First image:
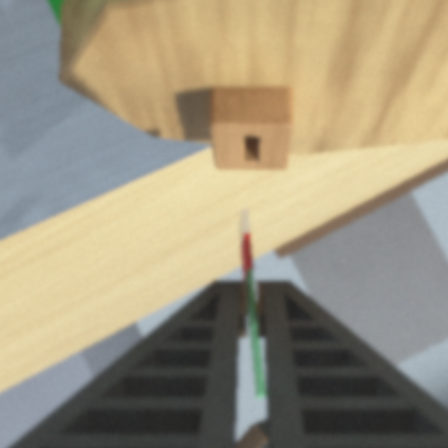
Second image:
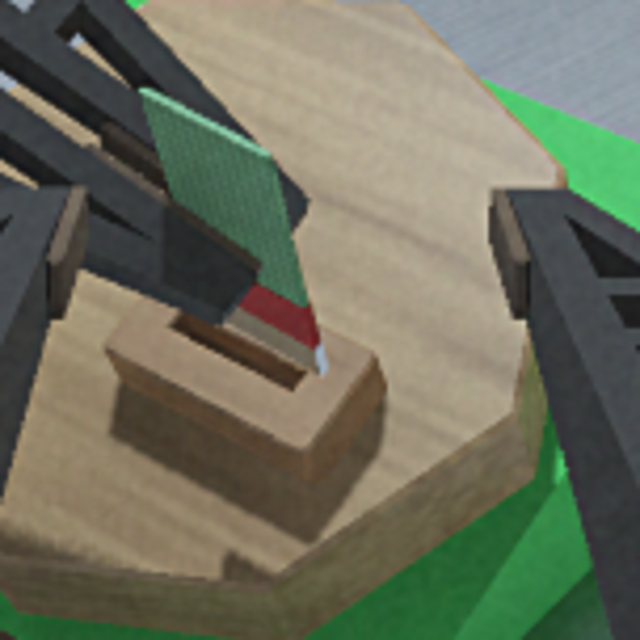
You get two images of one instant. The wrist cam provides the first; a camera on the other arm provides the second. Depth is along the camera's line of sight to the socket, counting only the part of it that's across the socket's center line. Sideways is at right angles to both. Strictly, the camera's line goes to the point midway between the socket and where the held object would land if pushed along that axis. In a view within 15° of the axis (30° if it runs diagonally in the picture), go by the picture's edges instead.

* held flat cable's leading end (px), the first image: (242, 218)
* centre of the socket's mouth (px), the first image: (251, 150)
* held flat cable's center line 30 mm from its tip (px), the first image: (260, 395)
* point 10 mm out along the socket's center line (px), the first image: (250, 210)
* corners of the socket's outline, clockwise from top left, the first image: (243, 136), (258, 136), (258, 163), (244, 163)
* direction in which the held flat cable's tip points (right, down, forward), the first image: [-0.10, -0.99, 0.14]
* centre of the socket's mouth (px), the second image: (236, 349)
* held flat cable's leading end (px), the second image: (266, 339)
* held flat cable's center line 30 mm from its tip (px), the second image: (205, 123)
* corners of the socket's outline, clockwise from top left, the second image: (182, 309), (305, 371), (291, 390), (168, 327)
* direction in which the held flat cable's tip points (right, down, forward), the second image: [0.16, 0.63, 0.76]
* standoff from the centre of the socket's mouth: 10 mm
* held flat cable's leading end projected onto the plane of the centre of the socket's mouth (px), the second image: (289, 391)
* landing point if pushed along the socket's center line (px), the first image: (243, 162)
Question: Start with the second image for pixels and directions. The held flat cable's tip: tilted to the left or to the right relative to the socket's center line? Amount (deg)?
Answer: left, 5.0°
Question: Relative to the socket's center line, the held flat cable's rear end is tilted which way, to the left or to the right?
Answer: right
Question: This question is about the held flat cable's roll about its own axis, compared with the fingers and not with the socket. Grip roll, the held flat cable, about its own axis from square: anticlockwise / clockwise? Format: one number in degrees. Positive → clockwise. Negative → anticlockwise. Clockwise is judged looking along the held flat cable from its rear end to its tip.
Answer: 3.0
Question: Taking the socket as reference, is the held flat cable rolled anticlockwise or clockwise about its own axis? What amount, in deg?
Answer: clockwise, 3.0°
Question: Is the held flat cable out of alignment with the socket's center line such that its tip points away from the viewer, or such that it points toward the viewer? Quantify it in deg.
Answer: toward, 3.3°
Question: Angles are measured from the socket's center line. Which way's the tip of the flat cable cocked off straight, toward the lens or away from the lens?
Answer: Toward
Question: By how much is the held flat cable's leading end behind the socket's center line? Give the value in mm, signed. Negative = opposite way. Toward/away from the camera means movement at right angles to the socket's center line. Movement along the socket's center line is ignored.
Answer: -7
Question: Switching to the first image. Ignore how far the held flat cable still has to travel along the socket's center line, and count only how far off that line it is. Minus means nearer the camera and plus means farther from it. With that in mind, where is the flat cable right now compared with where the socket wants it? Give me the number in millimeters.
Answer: +7 mm
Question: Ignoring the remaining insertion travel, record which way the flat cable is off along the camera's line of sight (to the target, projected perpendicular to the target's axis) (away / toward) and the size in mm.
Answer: Away, 7 mm
